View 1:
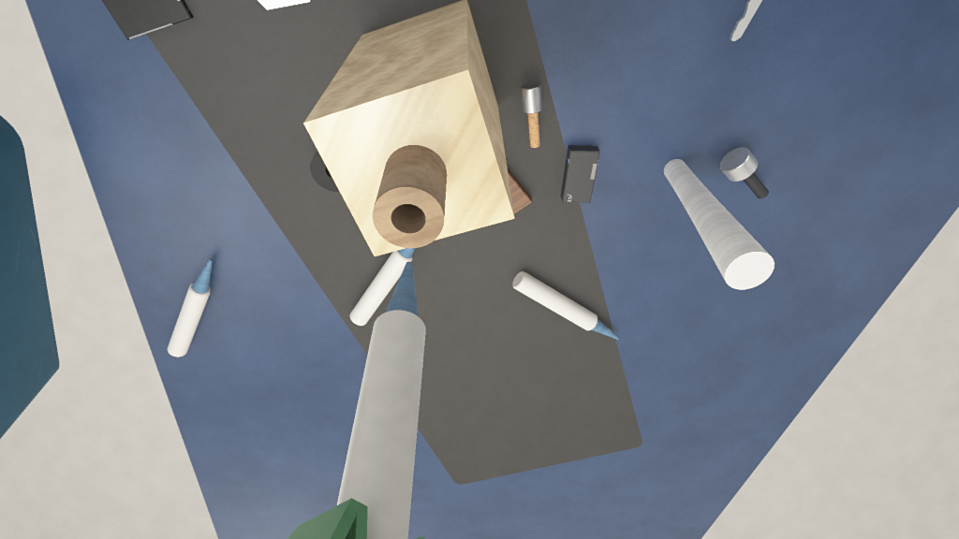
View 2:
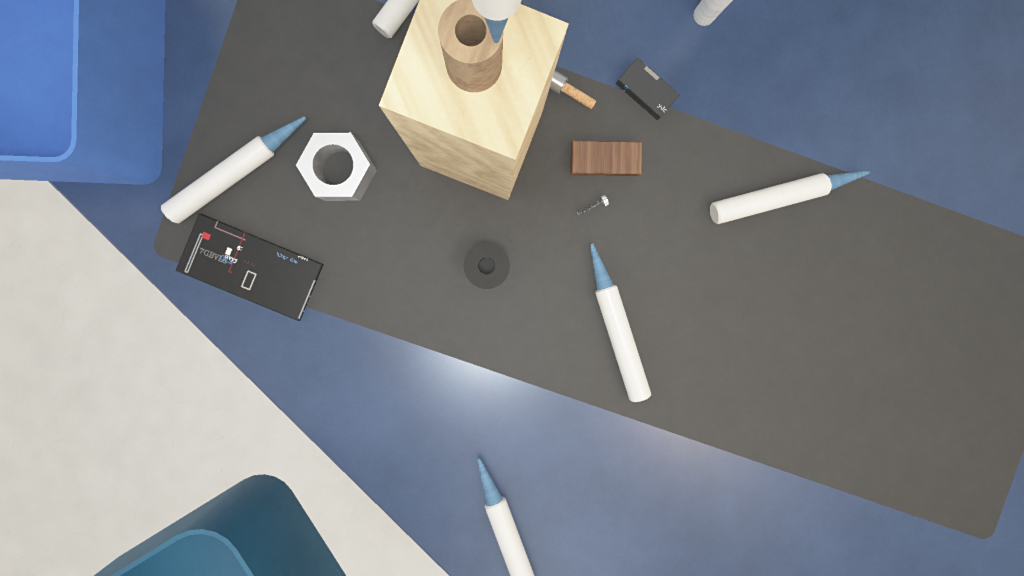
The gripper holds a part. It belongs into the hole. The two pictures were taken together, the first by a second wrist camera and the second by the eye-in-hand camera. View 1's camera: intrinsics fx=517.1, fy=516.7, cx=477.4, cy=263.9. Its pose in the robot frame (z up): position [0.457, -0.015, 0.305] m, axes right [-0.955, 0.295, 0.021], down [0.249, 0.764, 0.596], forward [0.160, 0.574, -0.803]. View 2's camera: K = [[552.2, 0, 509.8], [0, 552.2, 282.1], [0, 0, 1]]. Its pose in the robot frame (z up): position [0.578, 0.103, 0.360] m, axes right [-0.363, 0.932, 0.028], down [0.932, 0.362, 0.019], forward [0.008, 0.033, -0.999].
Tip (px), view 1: [409, 264]
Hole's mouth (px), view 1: [408, 218]
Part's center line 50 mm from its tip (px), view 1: [391, 385]
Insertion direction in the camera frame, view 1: [-0.02, -0.60, 0.80]
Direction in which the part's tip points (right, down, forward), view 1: [-0.02, -0.60, 0.80]
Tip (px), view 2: [496, 40]
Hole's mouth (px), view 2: [470, 30]
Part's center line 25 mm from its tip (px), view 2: [496, 4]
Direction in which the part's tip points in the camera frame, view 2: [-0.03, -0.02, 1.00]
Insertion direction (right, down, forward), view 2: [-0.03, -0.02, 1.00]
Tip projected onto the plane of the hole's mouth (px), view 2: [496, 50]
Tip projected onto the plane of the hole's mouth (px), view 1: [411, 248]

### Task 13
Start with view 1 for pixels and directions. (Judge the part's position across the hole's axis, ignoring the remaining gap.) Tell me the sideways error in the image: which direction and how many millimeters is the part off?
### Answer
Right, 2.4 mm

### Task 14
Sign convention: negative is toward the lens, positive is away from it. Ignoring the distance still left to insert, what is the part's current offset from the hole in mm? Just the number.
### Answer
11.2
